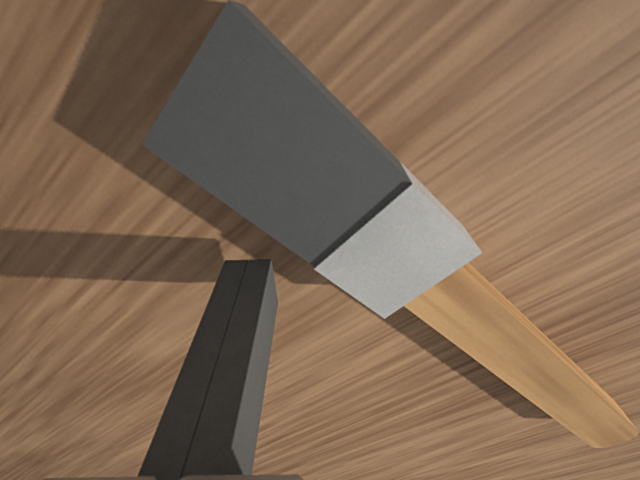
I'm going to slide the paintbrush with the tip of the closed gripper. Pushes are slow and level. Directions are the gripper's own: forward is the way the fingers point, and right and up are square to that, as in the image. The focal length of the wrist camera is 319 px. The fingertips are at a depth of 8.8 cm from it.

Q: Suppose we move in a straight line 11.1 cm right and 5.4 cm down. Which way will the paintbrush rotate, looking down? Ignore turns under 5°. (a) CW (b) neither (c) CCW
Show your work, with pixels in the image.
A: The push goes from (253, 280) to (582, 384).
In the image, it goes mostly right.
The center of mass is at (455, 298).
The push's line passes below the center of mass.
Pushing right, below the center of mass, turns it counterclockwise.
Answer: c

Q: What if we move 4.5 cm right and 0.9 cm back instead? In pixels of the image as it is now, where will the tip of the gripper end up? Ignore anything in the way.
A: (425, 299)

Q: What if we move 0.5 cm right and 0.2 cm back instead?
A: (270, 285)

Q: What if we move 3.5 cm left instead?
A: (126, 284)

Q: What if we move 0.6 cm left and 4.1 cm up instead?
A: (191, 128)

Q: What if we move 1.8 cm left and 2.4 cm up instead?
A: (162, 206)

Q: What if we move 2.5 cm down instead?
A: (265, 339)
